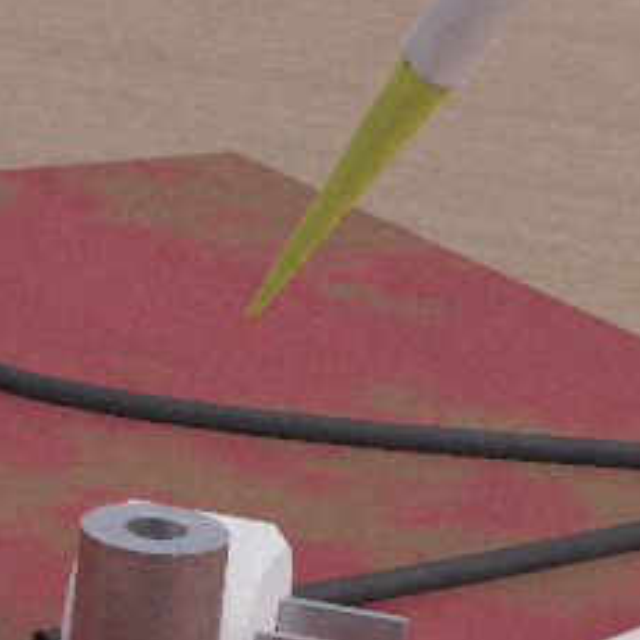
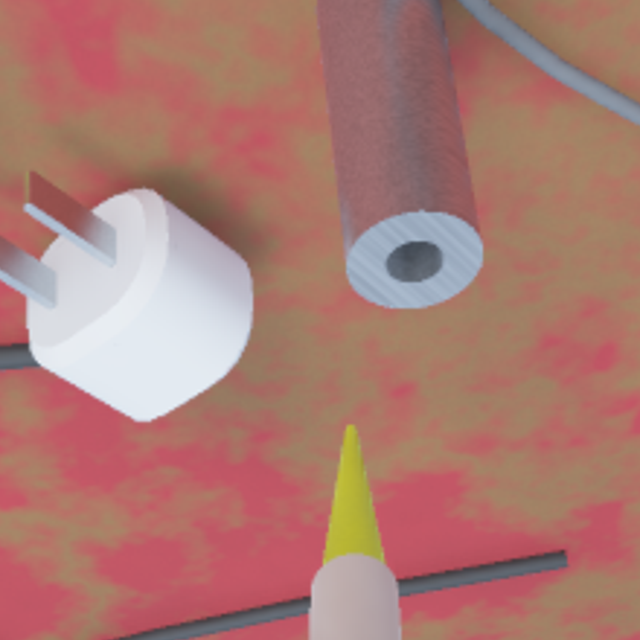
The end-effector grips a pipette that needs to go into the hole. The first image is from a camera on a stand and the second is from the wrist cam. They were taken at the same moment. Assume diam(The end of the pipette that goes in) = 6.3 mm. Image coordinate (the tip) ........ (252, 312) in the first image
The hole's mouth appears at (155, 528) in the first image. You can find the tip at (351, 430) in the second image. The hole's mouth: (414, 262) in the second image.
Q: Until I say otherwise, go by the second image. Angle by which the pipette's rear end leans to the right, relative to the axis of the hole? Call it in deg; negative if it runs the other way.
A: -1

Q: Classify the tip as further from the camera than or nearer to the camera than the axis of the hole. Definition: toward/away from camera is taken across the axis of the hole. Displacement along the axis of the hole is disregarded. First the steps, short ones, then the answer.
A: The second image: tip at (351, 430), hole at (414, 262)
The first image: tip at (252, 312), hole at (155, 528)
Let g be the gap along the axis, d the offset away from the second image's camera, and s the offset to the right in the second image
s ≈ -9.7 mm
In the second image it looks 16.4 mm out along the axis: 0.75 g + 0.66 d + 0.02 s = 16.4
In the first image it looks 7.9 mm across the axis (right is positive): -0.71 d - 0.71 s = 7.9
Solving: g = 23.4 mm, d = -1.4 mm
Final answer: nearer

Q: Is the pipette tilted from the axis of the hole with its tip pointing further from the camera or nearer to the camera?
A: further
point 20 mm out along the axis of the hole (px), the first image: (173, 351)
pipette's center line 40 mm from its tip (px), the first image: (443, 50)
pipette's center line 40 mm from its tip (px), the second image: (354, 600)
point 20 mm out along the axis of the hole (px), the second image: (434, 400)
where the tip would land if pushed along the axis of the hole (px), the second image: (332, 265)
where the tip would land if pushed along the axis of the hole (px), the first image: (229, 518)

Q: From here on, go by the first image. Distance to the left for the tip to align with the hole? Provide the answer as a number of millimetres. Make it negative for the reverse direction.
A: 7.8
